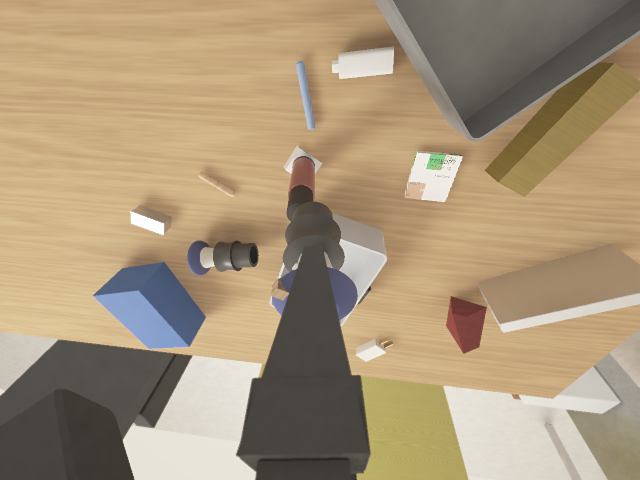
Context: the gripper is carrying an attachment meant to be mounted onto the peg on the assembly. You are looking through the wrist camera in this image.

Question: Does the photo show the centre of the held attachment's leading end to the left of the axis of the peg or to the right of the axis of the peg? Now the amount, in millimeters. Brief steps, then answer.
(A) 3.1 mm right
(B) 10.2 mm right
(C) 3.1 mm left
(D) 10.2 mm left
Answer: Leading end at (312, 218), peg at (299, 214)
Gap along the axis ≈ 10.0 mm
Pushed straight on, it lands at (312, 211)
Its miss has a component of 12.9 px to the right
Scale that way ≈ 1.26 px/mm
Offset = 12.9 / 1.26 = 10.2 mm
=> B
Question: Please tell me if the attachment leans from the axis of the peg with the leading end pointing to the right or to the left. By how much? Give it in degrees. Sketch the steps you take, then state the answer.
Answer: Leading end at (312, 218)
30 mm back along its center line: (313, 244)
If it were straight, that would be at (312, 244)
The difference has a component of 1.3 px to the right
At about 1.48 px/mm, that's 1.3 / 1.48 = 0.9 mm
Its rear end leans asin(0.9 / 30) = 2° that way, so its leading end points to the left
=> Left, 2 deg
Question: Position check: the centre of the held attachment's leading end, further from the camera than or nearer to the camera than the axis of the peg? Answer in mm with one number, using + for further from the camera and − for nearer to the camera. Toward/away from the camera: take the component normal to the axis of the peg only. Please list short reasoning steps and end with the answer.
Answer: Leading end at (312, 218), peg at (299, 214)
Gap along the axis ≈ 10.0 mm
Pushed straight on, it lands at (312, 211)
Its miss has a component of 3.7 px nearer to the camera
Scale that way ≈ 1.05 px/mm
Offset = 3.7 / 1.05 = 3.5 mm
=> -3.5
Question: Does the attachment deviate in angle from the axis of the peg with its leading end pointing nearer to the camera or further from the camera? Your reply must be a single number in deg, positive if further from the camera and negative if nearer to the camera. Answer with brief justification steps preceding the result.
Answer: Leading end at (312, 218)
30 mm back along its center line: (313, 244)
If it were straight, that would be at (312, 244)
The difference has a component of 0.1 px nearer to the camera
At about 1.12 px/mm, that's 0.1 / 1.12 = 0.1 mm
Its rear end leans asin(0.1 / 30) = 0° that way
=> 0
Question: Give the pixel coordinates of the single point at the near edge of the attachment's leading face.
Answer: (313, 201)
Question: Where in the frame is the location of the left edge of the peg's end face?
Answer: (286, 213)
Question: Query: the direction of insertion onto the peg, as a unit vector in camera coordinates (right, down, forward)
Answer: [0.00, -0.65, 0.76]
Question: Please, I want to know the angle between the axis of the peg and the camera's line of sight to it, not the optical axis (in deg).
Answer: 34 deg
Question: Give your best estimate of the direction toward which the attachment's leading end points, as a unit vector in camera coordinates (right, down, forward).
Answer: [-0.03, -0.65, 0.76]
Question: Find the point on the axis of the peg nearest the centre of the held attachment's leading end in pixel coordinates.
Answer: (299, 221)
